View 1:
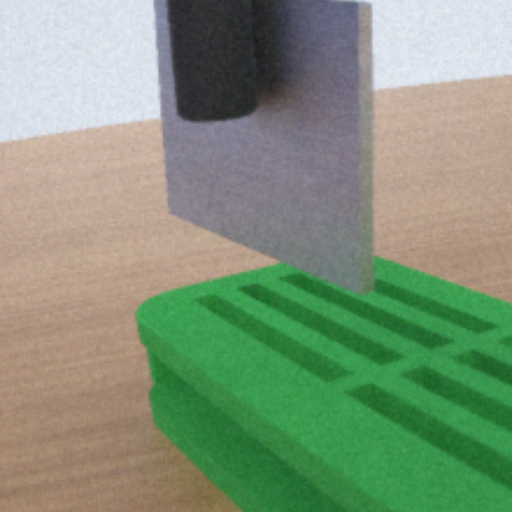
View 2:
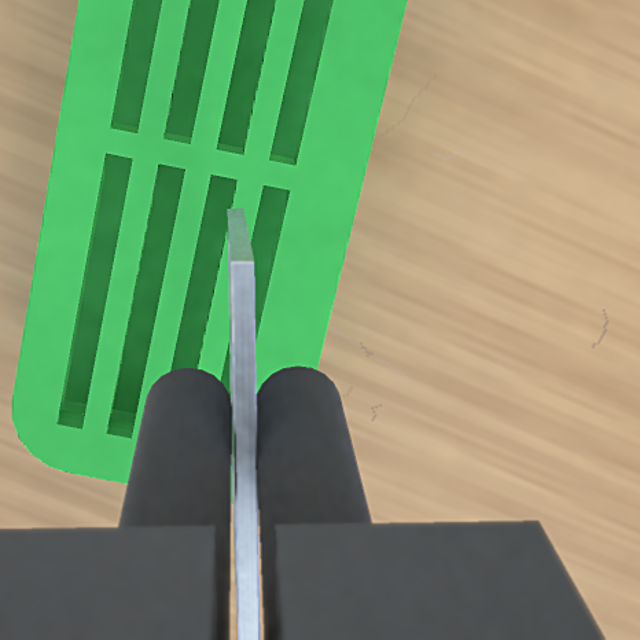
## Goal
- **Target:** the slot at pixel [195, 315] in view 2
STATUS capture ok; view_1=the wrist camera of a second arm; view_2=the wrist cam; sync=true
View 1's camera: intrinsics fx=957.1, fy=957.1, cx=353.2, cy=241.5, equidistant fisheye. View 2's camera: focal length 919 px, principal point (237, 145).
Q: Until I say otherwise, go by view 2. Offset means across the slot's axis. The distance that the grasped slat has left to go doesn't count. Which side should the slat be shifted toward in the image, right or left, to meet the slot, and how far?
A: Left, 7.5 mm

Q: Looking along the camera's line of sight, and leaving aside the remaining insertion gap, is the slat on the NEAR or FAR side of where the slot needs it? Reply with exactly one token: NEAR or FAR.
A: FAR

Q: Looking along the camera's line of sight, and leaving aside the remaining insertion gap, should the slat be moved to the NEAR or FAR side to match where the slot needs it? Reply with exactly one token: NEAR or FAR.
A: NEAR

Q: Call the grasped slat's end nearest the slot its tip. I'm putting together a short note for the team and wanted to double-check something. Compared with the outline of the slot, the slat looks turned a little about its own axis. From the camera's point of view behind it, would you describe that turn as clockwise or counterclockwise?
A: Counterclockwise

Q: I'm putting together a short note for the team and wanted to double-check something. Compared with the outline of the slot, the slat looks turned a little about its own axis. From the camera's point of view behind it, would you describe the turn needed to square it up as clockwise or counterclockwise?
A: Clockwise

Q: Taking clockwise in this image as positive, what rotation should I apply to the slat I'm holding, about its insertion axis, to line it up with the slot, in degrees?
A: +13°

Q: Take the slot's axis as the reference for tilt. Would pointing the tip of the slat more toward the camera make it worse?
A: No
